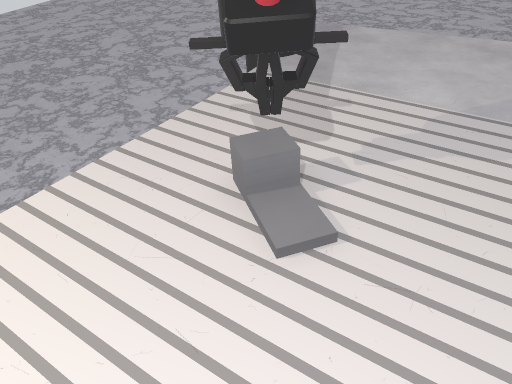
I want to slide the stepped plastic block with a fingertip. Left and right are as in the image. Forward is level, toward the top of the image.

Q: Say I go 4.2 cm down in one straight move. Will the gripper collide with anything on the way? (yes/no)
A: yes
